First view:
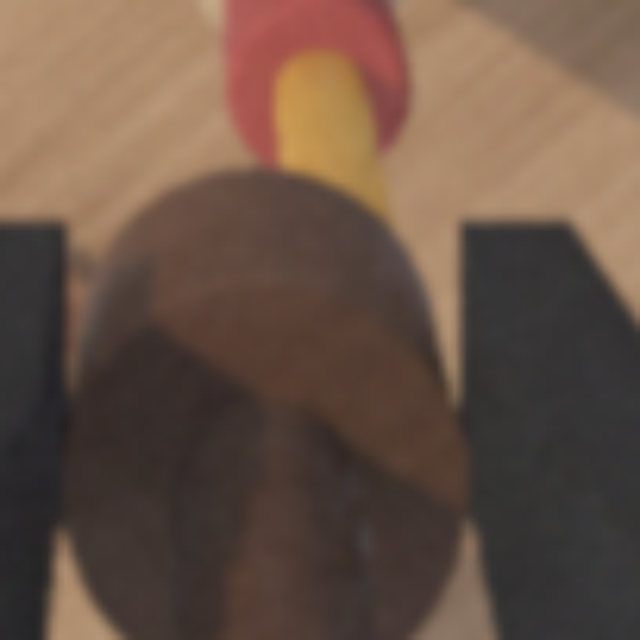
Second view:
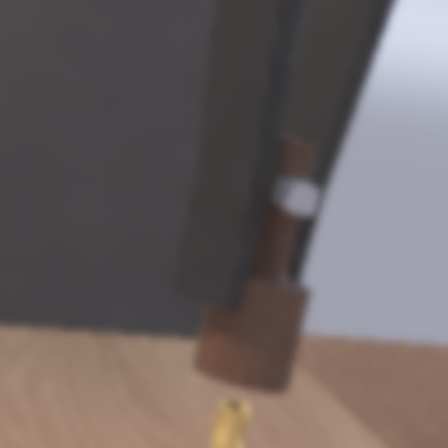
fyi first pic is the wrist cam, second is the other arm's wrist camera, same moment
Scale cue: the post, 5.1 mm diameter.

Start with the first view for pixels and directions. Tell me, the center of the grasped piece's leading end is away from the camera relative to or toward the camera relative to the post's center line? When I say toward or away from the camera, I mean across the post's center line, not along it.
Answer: away
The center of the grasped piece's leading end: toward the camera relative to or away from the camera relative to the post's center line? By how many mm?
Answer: 1.2 mm away
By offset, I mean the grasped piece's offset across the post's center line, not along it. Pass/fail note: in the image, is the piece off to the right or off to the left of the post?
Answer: Off to the left
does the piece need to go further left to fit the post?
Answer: no
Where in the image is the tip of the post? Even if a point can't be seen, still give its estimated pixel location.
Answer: (347, 275)
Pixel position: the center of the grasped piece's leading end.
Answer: (256, 347)
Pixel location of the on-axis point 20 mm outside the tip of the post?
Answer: (373, 444)
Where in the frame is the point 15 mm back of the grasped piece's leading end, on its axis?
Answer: (264, 482)
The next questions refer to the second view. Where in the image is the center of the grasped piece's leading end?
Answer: (239, 378)
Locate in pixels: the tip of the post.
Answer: (236, 400)
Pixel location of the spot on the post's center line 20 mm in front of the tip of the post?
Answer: (264, 278)
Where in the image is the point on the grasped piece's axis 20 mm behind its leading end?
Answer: (268, 254)
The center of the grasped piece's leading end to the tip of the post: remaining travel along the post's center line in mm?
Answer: 4.4 mm
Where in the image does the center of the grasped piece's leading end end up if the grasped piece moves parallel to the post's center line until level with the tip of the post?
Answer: (233, 405)
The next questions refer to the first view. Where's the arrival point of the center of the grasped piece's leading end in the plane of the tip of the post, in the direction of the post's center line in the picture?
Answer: (254, 312)
